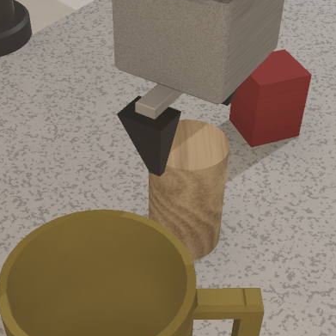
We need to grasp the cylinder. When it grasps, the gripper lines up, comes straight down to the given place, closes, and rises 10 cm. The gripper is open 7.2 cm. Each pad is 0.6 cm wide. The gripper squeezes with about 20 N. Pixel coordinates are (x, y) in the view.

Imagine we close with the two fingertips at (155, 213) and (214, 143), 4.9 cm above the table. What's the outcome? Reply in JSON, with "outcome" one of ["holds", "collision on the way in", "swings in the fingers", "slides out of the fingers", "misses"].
{"outcome": "holds"}
